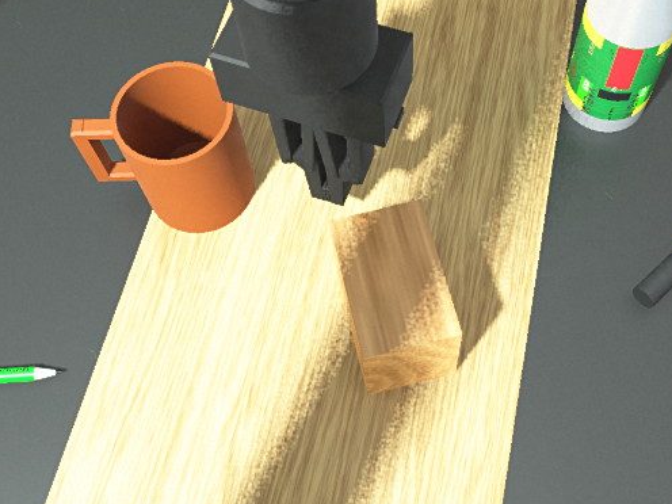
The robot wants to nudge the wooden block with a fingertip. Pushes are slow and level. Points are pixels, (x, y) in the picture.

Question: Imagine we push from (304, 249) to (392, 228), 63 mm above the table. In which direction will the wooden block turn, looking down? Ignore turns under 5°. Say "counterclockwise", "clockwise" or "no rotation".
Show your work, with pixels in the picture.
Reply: In the picture, it goes mostly right.
The center of mass is at (393, 299). Projected to the push's height, it's at (393, 282).
The push's line passes above the center of mass.
Pushing right, above the center of mass, turns it clockwise.
Answer: clockwise
